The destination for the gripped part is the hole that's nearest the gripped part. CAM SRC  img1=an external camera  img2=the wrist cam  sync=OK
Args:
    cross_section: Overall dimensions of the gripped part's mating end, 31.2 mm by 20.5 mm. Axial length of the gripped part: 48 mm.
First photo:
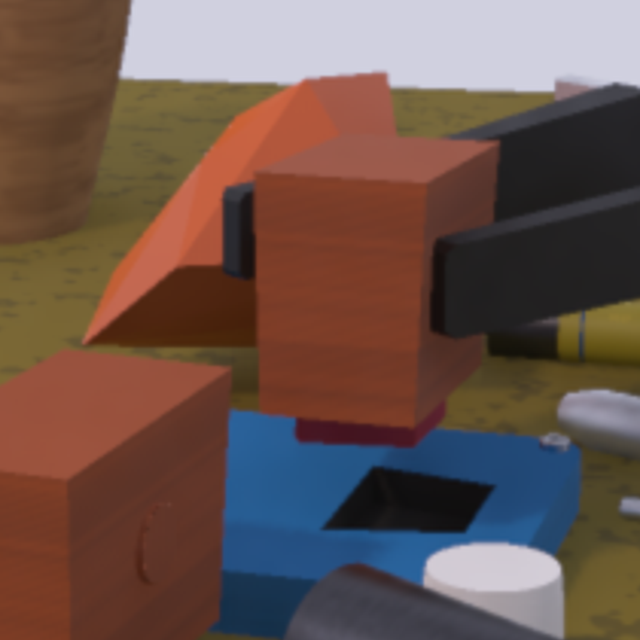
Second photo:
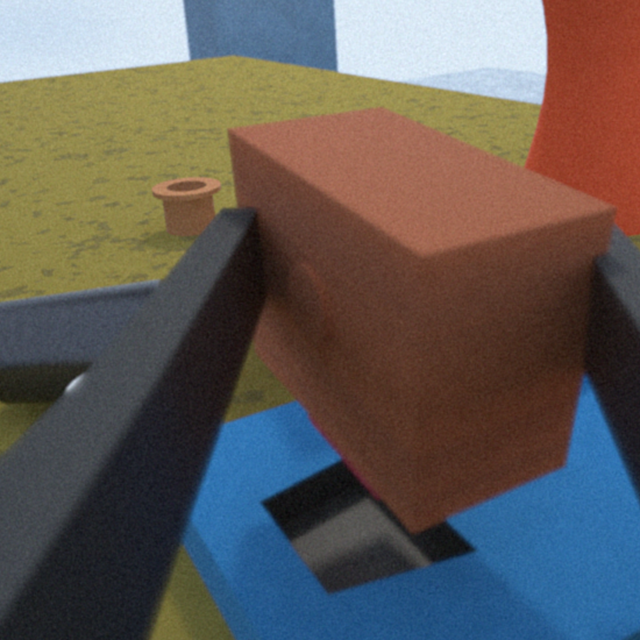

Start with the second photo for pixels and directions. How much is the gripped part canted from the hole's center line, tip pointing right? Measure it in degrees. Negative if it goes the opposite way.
-2
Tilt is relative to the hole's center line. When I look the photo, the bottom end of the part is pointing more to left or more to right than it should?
left
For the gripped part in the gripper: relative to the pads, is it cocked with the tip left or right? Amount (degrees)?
left, 2°
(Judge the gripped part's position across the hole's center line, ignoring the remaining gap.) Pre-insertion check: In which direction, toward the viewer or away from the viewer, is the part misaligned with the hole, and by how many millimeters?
Away from the viewer, 2.9 mm
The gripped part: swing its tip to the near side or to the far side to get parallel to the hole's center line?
near side
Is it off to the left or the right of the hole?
right
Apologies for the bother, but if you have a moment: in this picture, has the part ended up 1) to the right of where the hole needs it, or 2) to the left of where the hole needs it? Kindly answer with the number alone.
1
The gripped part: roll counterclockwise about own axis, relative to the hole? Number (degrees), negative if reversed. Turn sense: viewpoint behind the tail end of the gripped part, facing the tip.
0
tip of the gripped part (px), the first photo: [374, 429]
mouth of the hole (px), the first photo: [413, 502]
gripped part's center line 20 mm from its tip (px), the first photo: [378, 317]
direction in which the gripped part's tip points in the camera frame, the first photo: [-0.03, 0.99, 0.16]
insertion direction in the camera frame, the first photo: [-0.01, 0.97, 0.24]
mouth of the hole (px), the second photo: [357, 517]
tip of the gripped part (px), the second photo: [394, 440]
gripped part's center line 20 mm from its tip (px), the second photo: [395, 336]
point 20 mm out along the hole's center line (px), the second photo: [351, 414]
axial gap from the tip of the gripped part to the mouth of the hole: 12.7 mm
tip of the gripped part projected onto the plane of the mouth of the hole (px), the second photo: [396, 504]
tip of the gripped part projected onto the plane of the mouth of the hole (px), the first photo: [374, 497]
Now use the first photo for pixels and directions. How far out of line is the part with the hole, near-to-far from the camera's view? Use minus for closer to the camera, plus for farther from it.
+2.4 mm
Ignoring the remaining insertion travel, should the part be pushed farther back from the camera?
No.
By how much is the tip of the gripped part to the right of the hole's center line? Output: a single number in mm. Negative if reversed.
-7.1
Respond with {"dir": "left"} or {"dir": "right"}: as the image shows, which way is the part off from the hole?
{"dir": "left"}
